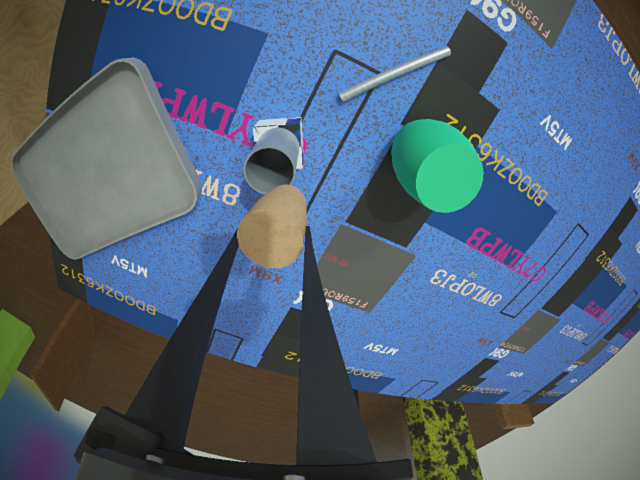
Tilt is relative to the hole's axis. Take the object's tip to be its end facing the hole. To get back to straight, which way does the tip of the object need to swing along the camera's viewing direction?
Toward the camera

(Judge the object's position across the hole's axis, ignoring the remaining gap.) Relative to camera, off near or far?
Far

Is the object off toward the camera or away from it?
away

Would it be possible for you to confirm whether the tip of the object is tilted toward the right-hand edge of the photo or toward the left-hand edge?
It is tilted toward the right-hand edge.

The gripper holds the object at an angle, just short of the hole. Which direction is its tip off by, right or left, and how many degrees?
Right, 7 degrees

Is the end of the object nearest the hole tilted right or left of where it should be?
right

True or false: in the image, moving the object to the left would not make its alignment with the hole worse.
True

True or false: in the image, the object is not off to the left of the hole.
True
